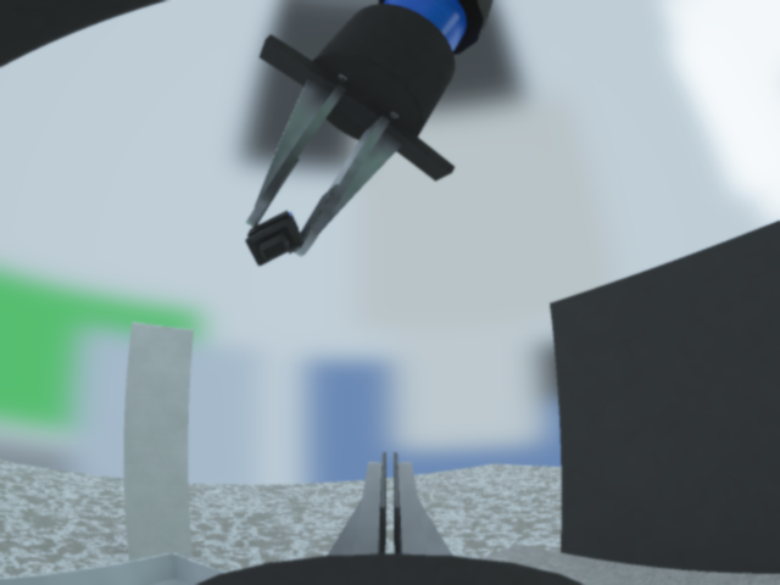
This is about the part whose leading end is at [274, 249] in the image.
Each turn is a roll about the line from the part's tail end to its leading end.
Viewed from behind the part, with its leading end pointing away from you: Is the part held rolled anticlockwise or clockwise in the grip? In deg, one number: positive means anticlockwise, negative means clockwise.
31

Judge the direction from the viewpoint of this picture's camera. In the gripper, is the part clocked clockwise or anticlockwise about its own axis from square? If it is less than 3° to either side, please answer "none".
Clockwise

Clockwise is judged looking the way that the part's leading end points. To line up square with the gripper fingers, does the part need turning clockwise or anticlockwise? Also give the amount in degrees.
Clockwise, 31°
